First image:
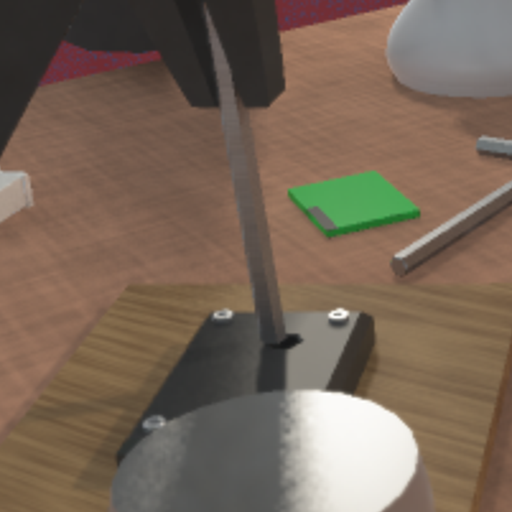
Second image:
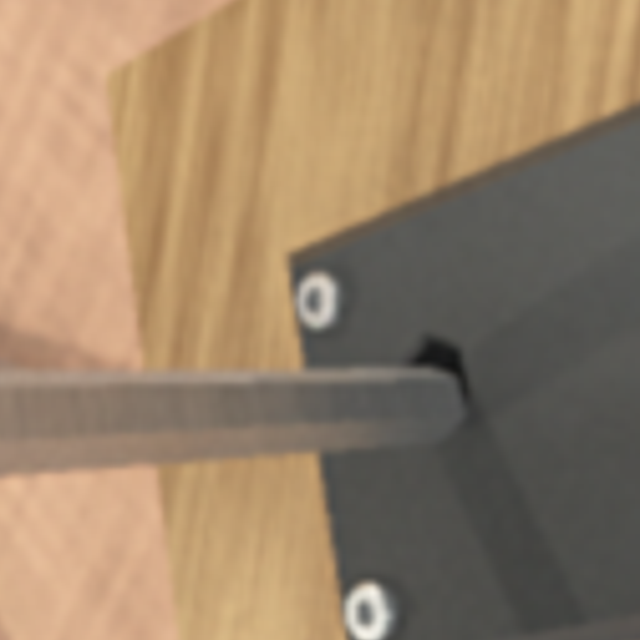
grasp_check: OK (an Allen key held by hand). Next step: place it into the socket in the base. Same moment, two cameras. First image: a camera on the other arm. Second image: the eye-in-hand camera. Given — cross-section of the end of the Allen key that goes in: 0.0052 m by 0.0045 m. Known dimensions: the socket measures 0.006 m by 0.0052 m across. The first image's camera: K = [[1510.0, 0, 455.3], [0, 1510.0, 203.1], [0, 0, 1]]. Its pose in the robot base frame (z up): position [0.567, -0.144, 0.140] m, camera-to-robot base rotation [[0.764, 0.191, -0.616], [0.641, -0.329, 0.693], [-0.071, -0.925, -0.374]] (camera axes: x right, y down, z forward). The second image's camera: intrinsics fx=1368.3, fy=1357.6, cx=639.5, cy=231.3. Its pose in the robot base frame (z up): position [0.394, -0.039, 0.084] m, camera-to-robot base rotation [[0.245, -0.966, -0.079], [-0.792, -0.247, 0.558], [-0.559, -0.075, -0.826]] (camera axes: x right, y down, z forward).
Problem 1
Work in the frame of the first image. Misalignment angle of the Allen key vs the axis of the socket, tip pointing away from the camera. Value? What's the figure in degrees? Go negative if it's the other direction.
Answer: +4
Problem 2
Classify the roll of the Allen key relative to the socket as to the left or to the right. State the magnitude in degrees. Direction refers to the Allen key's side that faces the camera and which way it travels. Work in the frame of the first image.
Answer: Right, 1 degree
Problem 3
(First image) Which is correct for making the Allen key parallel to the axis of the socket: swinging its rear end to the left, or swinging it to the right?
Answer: Right
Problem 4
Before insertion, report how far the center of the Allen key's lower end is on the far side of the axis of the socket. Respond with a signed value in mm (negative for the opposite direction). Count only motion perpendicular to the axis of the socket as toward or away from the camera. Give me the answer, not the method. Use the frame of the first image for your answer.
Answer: 0
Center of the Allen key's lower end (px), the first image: (273,339)
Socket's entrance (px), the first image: (285,340)
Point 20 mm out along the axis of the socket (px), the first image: (273,243)
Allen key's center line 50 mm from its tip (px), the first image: (230,92)
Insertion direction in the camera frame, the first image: [0.07, 0.92, 0.37]
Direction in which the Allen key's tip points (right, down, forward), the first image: [0.10, 0.89, 0.44]
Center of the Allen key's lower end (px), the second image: (439,404)
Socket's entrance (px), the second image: (432,379)
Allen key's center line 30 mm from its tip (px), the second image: (64,421)
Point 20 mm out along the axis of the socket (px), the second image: (195,385)
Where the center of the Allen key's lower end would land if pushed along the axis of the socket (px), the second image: (446,404)
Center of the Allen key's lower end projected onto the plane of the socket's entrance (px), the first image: (274,343)
